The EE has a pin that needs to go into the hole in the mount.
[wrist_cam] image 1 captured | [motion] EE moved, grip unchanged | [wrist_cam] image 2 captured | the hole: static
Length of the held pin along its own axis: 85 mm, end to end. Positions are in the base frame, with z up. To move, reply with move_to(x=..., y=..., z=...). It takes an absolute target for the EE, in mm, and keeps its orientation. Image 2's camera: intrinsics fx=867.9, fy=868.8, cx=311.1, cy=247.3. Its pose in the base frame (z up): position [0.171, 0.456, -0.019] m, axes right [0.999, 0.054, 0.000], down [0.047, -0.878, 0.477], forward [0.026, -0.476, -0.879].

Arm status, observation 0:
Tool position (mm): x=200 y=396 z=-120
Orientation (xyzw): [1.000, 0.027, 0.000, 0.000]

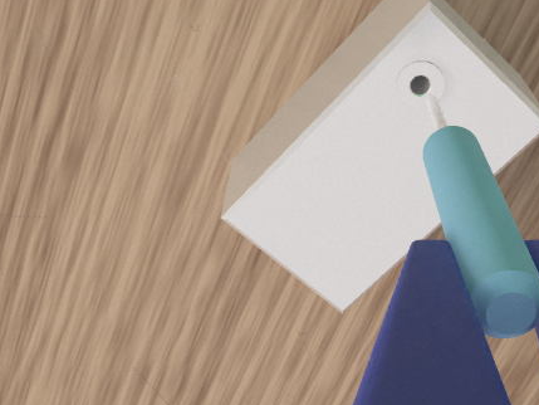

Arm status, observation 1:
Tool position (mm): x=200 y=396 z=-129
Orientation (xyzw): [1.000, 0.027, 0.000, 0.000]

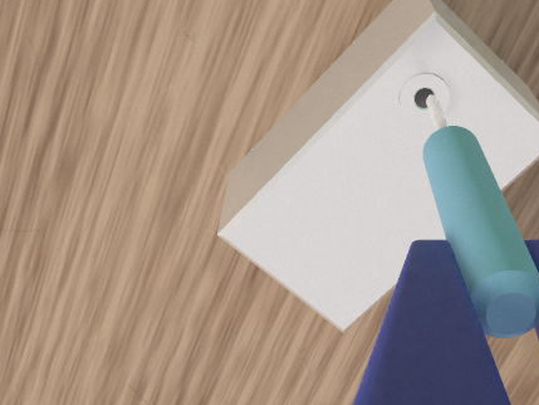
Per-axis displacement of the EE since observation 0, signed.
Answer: x=0 y=0 z=-9
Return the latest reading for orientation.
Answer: [1.000, 0.027, 0.000, 0.000]
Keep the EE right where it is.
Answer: move_to(x=200, y=396, z=-129)
